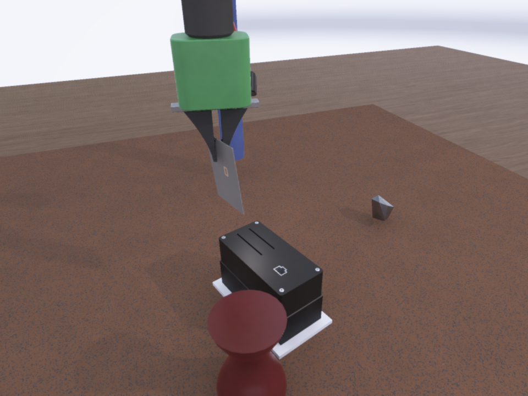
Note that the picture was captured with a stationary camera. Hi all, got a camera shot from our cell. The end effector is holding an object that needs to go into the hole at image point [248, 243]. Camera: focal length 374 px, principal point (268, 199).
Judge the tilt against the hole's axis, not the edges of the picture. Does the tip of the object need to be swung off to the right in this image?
No.
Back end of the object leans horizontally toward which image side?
Left
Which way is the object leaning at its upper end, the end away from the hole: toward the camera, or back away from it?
Toward the camera
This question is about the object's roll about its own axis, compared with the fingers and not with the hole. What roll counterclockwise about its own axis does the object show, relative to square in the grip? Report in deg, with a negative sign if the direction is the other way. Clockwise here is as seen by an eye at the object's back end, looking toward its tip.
29
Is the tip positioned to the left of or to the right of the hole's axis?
Left
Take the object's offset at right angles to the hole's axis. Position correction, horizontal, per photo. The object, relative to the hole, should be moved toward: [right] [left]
Right
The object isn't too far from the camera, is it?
Yes, it is.
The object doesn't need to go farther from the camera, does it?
No, it doesn't.
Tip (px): (230, 204)
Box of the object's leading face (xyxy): [218, 195, 243, 214]
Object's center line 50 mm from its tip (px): (223, 168)
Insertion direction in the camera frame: [0.02, 0.85, 0.52]
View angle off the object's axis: 53°
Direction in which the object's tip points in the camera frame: [0.09, 0.79, 0.60]
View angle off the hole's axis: 52°
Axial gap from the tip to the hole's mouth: 56.6 mm
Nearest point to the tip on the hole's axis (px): (246, 205)
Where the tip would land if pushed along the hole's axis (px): (233, 242)
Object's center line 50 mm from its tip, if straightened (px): (227, 166)
